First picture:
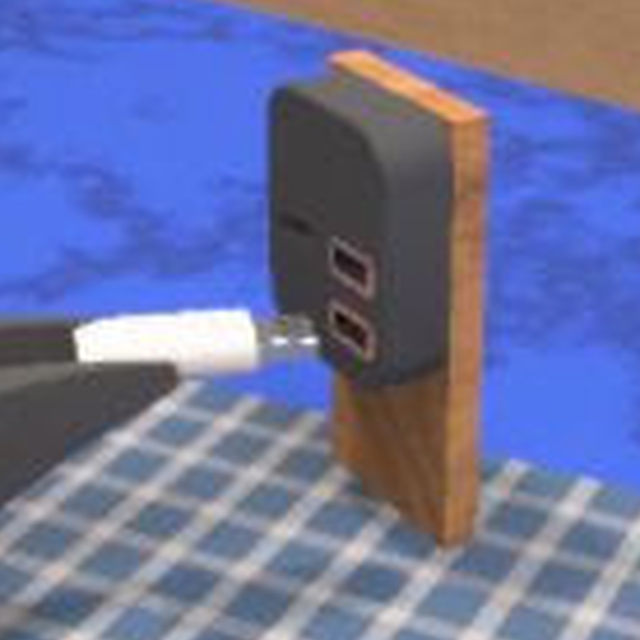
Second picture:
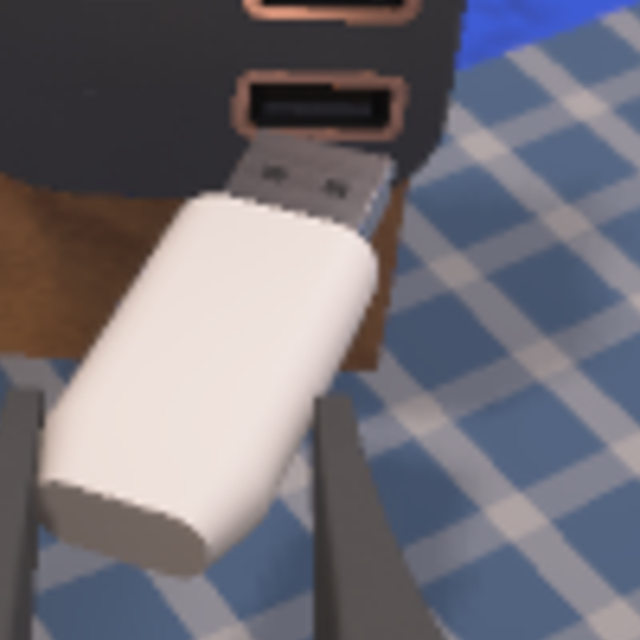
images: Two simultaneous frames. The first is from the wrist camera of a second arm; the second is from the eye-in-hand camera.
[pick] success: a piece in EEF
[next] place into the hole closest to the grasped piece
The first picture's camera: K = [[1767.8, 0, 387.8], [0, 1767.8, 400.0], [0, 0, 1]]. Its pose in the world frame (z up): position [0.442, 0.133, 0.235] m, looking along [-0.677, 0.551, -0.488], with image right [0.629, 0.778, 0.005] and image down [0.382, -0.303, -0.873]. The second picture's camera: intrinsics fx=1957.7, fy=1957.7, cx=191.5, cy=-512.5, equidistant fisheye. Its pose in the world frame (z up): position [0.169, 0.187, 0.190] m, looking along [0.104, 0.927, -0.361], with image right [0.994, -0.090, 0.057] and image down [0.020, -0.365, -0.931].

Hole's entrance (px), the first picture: (352,330)
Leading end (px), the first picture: (312,336)
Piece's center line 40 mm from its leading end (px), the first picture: (103,353)
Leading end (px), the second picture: (325,161)
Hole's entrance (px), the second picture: (319,106)
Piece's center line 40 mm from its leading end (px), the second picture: (144,486)
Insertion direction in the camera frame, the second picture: [0.01, -0.36, 0.93]
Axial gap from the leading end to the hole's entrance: 8.9 mm
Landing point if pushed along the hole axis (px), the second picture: (320,97)
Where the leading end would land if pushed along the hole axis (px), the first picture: (351,325)
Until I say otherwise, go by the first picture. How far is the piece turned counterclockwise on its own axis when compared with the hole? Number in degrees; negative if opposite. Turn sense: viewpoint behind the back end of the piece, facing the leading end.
2
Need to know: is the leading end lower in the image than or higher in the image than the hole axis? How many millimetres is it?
Higher, 1.0 mm
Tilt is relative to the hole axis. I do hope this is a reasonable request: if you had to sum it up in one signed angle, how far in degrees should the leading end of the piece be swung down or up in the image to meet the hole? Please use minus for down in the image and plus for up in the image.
+11°
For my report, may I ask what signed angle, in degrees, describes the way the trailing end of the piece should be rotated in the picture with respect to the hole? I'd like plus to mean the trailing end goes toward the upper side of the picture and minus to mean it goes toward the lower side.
-11°
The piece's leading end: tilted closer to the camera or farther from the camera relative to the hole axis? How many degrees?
Closer, 18 degrees
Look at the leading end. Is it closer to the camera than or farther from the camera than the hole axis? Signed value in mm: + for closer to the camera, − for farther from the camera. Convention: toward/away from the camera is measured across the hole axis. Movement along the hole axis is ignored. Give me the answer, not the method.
0.5
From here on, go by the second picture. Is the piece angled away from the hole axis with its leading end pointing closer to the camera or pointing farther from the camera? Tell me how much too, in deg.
Farther, 4 degrees
